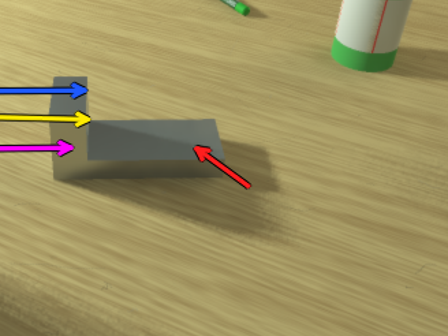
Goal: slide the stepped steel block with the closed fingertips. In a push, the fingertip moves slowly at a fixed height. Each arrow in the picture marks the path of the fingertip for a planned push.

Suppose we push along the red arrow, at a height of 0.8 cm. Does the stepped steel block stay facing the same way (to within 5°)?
No

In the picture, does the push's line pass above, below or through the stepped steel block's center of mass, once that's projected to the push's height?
Above it

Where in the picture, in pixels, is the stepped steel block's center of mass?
(116, 138)

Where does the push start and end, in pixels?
From (248, 185) to (196, 148)
